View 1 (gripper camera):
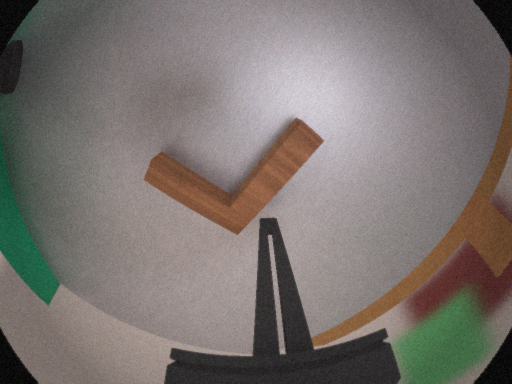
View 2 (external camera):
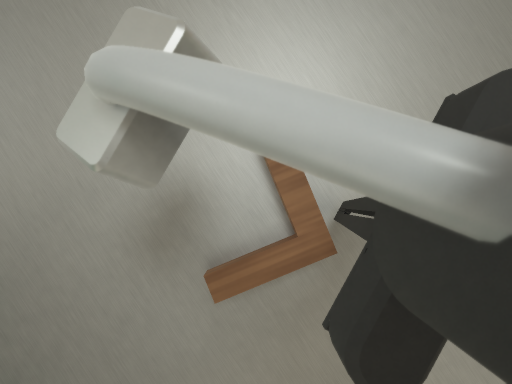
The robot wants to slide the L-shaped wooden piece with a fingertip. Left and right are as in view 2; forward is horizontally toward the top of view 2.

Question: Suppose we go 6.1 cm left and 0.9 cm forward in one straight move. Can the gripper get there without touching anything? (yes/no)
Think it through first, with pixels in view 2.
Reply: Path of the gripper's tip: [340, 211] to [254, 199]
Height above the table: 1.0 cm to 1.0 cm
After 0.9 cm, a finger hits the L-shaped wooden piece at [322, 218].
Answer: no
